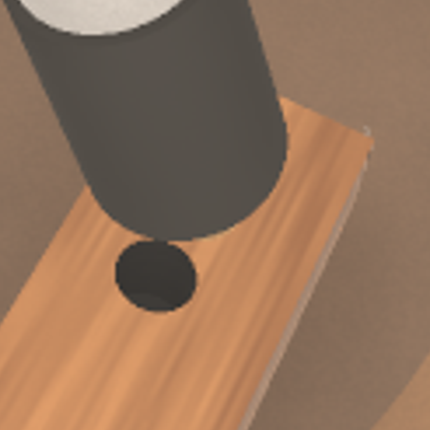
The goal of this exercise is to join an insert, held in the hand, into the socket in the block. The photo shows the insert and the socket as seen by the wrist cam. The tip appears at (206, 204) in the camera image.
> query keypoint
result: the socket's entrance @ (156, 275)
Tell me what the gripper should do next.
Tilt the insert's top 18.0° right and 8.7° to the far side, pivoting on its tip. Move the insert 3.4 mm left and 1.9 mm to the far side. Then guide it straight in.
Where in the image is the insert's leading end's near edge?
(200, 240)
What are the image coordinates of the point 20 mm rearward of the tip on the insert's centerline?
(164, 93)
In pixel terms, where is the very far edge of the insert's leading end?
(213, 169)
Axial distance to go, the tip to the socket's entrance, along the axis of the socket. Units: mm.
17.3 mm
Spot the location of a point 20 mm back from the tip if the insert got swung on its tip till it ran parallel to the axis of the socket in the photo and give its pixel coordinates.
(237, 79)
